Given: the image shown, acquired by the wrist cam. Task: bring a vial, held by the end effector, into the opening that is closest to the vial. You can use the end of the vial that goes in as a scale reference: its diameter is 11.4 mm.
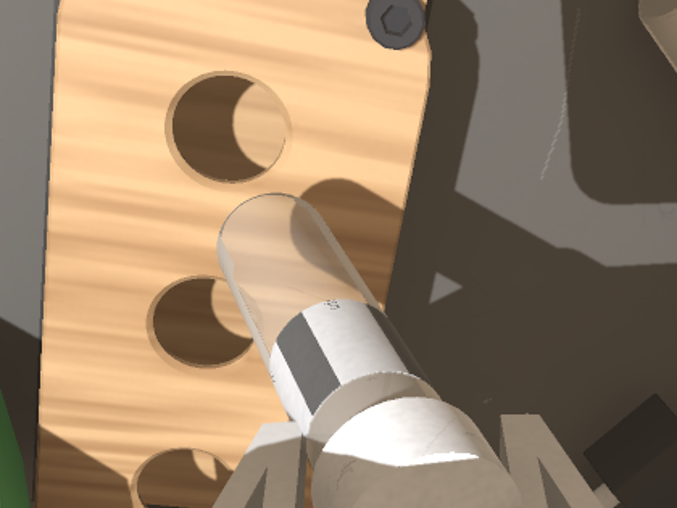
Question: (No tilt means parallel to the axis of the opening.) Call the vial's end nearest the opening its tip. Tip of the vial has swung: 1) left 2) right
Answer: 1

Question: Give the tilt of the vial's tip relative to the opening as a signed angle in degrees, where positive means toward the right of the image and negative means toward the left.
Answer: -11°

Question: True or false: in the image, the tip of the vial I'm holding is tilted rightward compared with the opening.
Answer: False

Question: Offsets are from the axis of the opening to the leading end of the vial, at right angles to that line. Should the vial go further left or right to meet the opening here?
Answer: left

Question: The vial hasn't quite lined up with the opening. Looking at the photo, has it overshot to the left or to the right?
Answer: It has overshot to the right.

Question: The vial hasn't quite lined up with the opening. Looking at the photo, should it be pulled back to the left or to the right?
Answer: It should be pulled back to the left.

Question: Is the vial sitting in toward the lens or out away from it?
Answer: out

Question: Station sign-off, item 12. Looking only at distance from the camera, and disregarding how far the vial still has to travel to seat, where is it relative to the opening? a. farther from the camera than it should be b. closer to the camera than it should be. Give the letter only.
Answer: a
